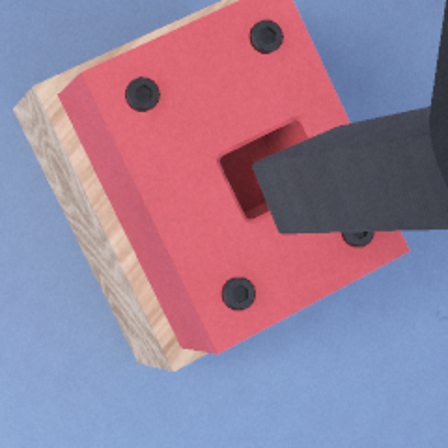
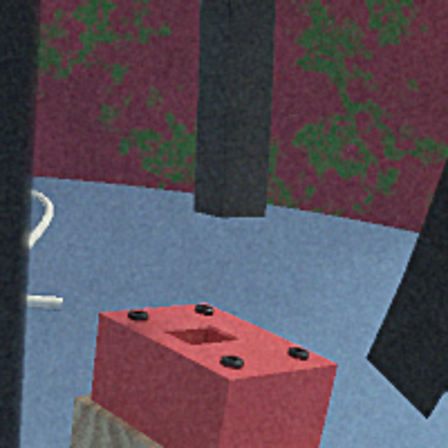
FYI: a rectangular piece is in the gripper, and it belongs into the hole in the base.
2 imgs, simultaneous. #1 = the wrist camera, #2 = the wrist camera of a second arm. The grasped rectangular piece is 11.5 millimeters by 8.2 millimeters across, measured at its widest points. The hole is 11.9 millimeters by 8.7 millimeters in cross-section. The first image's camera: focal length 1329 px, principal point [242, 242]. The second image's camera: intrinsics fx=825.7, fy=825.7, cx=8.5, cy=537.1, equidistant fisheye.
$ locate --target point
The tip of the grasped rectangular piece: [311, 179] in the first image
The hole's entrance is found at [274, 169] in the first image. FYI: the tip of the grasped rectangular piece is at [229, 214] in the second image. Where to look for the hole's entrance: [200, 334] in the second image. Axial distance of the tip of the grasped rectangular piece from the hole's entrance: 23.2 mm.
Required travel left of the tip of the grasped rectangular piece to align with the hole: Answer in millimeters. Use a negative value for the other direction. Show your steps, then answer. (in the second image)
Leading end at [229, 214], hole at [200, 334]
Gap along the axis ≈ 23.2 mm
Pushed straight in, it lands at [213, 330]
Its miss has a component of 11.7 px right
Scale that way ≈ 5.18 px/mm
Offset = 11.7 / 5.18 = 2.3 mm
So: +2.3
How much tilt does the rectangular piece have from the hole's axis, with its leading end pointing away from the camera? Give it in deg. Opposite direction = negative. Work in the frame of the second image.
-1
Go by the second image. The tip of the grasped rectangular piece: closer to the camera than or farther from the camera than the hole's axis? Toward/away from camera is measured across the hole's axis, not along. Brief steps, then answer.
The second image: leading end at [229, 214], hole at [200, 334]
The first image: leading end at [311, 179], hole at [274, 169]
Let g be the gap along the axis, d the offset away from the second image's camera, and s the offset to the right in the second image
s ≈ 2.3 mm
In the second image it looks 23.5 mm out along the axis: 0.96 g + 0.29 d = 23.5
In the first image it looks 2.1 mm across the axis (down is positive): 0.82 d - 0.57 s = 2.1
Solving: g = 23.2 mm, d = 4.2 mm
So: farther
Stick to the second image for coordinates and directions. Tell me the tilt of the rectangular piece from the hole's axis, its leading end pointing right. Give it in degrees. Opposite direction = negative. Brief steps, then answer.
Leading end at [229, 214]
30 mm back along its center line: [236, 55]
If it were straight, that would be at [247, 56]
The difference has a component of 11.3 px left
At about 5.59 px/mm, that's 11.3 / 5.59 = 2.0 mm
Its tail end leans asin(2.0 / 30) = 4° that way, so its leading end points right
So: +4
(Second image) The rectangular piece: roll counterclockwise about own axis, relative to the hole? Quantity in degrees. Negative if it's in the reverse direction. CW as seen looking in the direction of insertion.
-3
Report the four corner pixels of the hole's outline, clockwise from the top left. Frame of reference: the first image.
[218, 157], [300, 117], [329, 180], [249, 221]
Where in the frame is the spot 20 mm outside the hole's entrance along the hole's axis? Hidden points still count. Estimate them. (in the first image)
[330, 152]
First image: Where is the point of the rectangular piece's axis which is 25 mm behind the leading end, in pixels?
[421, 165]
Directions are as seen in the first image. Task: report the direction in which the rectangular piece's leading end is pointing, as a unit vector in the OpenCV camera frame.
[-0.34, 0.00, 0.94]
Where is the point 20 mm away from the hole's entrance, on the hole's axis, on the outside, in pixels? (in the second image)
[214, 232]
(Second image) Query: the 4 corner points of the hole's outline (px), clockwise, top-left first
[162, 329], [208, 325], [238, 339], [192, 344]
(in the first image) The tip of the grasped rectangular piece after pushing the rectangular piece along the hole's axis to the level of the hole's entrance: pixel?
[248, 195]
